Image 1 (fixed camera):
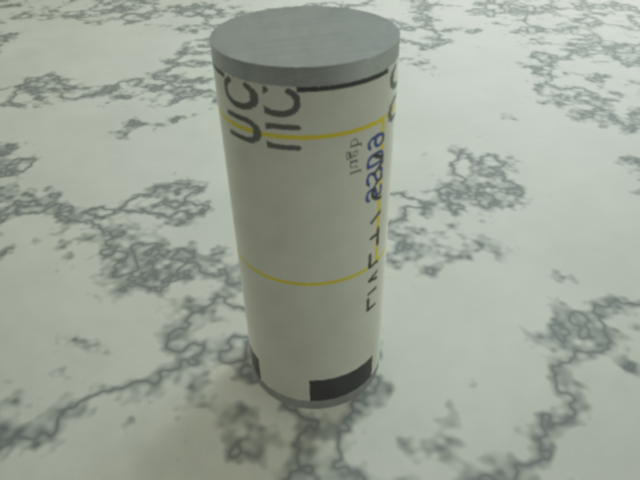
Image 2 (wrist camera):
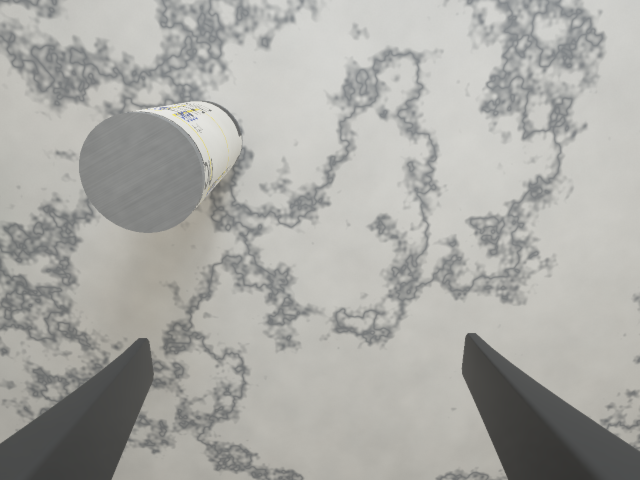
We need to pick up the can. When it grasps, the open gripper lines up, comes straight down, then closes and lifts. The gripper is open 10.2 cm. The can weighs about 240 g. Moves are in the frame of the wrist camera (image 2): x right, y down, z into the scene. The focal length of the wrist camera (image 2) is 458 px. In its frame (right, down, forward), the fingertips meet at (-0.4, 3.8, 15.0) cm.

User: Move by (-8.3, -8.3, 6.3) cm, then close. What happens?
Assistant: It's held firmly, and lifts cleanly.
